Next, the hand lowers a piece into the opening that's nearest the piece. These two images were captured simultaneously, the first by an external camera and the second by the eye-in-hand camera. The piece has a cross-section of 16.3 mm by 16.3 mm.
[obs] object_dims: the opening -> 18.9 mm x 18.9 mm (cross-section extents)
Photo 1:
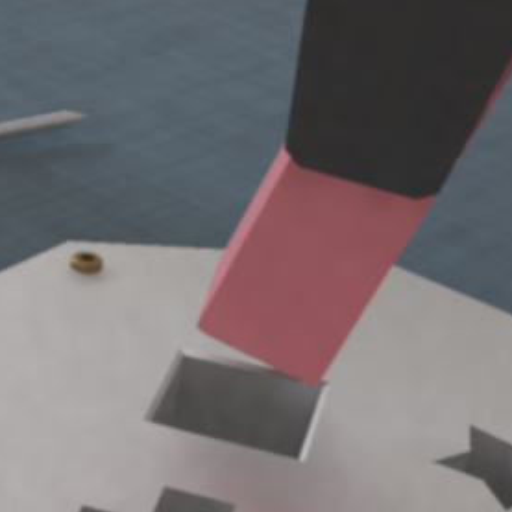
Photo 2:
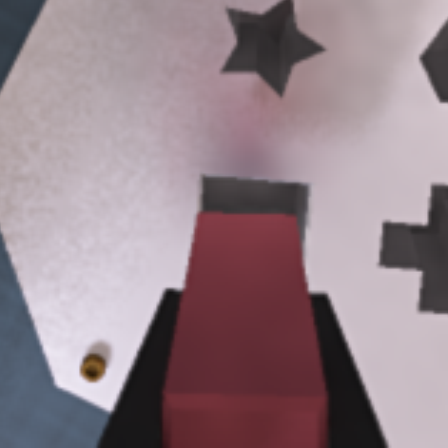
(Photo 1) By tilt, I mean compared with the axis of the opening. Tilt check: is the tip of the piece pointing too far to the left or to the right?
left
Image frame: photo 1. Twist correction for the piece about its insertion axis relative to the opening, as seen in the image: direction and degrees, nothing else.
clockwise 4°
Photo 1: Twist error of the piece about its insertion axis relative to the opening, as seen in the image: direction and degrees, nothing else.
counterclockwise 4°
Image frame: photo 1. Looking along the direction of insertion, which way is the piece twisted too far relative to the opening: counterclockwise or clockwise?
counterclockwise
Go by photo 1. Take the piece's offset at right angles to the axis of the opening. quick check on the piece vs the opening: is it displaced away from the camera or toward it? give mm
away from the camera, 1 mm
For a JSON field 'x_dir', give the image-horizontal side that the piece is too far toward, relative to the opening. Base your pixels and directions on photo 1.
right
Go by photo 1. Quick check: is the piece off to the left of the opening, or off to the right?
It's off to the right.
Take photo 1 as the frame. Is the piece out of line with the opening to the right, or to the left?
right
